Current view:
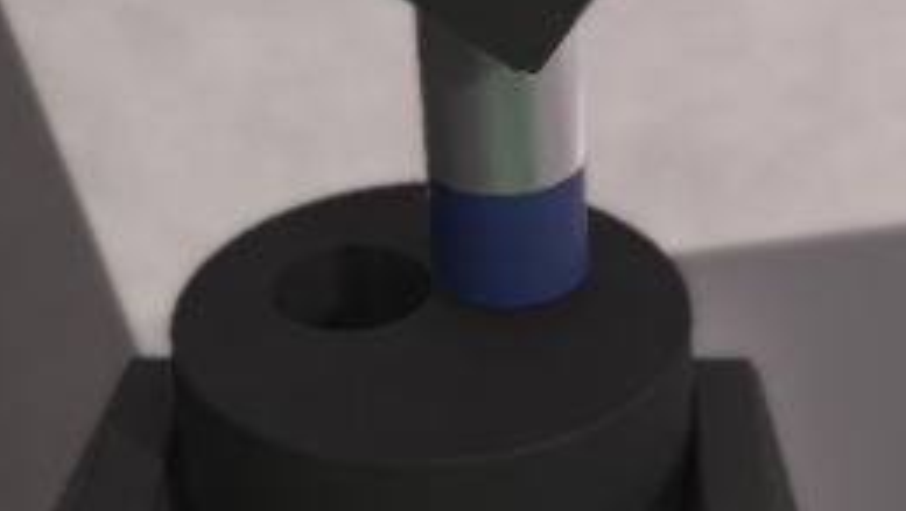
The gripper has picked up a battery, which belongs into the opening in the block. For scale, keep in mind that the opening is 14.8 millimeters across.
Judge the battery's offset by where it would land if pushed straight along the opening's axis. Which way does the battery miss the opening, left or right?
right

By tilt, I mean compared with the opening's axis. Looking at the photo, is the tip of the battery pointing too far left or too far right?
It's pointing too far right.

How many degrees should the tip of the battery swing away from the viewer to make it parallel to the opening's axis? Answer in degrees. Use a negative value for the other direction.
1

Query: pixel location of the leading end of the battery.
[511, 269]

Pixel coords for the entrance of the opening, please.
[351, 286]

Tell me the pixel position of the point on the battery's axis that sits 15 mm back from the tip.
[503, 123]

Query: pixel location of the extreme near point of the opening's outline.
[350, 331]

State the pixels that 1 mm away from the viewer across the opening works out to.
5.8

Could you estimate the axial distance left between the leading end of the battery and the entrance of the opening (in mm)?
1.1 mm

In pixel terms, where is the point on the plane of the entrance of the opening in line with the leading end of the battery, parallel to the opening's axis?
[511, 279]

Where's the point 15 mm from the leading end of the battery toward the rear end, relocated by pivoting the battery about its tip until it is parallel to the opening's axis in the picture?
[508, 124]
